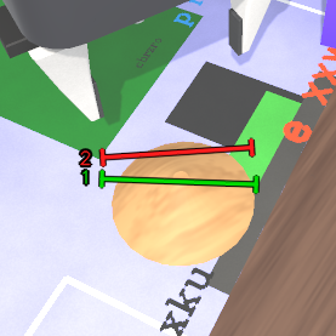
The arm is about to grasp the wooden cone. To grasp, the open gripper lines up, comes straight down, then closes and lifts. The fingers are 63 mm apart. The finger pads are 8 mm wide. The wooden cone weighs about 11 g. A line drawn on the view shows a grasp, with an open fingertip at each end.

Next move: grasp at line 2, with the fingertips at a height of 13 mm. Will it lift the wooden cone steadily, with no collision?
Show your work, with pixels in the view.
Open fingertips: (102, 157) and (251, 147)
Way in: clear.
Between the pads: nothing. They close 1 mm short of it.
Answer: No.
